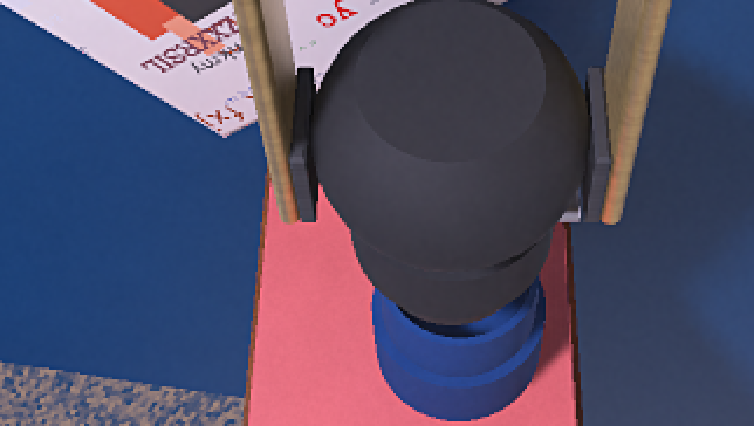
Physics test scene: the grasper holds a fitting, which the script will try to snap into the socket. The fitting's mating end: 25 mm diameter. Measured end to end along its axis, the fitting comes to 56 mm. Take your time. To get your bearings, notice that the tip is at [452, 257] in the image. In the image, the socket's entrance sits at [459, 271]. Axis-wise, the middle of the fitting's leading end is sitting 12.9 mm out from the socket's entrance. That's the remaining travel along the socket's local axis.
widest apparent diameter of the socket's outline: 145 px
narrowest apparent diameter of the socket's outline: 129 px
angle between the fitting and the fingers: 5°
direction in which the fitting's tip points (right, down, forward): [0.01, 0.49, 0.87]
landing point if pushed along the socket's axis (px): [452, 292]
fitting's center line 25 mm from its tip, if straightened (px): [452, 179]
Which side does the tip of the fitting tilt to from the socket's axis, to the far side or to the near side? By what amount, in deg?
4° to the far side
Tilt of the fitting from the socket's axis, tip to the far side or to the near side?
far side
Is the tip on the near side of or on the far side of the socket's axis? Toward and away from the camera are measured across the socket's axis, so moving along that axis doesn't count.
near side
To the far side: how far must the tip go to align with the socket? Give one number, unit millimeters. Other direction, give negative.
4.2
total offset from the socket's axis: 4.3 mm
